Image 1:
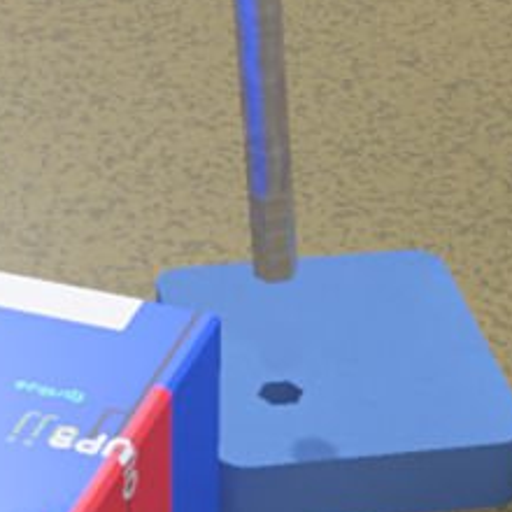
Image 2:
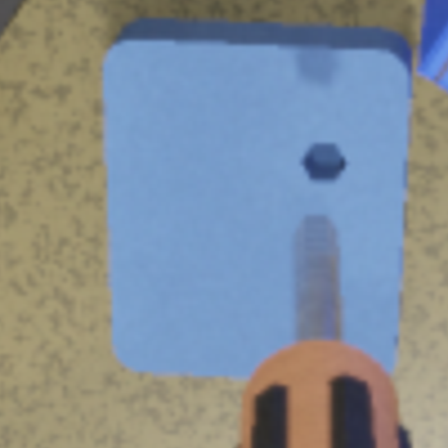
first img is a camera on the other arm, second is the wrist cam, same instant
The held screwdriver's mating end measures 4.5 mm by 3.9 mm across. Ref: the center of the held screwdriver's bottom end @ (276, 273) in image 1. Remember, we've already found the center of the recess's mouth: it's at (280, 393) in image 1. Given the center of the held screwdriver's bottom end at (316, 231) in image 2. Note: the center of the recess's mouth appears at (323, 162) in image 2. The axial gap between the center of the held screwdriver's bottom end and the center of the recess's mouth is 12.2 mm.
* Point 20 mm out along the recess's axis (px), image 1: (286, 216)
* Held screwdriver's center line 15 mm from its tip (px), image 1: (266, 137)
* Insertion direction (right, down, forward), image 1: [-0.05, 0.78, 0.62]
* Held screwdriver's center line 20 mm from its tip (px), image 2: (318, 317)
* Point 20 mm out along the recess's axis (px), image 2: (308, 236)
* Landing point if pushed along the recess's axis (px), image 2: (325, 186)
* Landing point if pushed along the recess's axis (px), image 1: (272, 379)

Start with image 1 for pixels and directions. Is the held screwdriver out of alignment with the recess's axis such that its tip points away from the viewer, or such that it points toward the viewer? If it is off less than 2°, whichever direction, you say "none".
none

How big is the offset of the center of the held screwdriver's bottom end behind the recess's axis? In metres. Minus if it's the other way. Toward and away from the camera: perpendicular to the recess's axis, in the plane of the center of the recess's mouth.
+0.003

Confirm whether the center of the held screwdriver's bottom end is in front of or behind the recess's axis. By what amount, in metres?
0.003 m behind

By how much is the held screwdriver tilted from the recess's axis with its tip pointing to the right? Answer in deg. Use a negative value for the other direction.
+5

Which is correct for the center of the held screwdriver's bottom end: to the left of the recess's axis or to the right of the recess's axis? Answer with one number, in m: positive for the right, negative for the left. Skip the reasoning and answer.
-0.001

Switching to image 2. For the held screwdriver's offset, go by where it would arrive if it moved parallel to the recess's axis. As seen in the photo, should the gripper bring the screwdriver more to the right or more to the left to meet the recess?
It should bring it more to the left.

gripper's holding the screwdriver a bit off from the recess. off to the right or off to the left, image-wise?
to the right
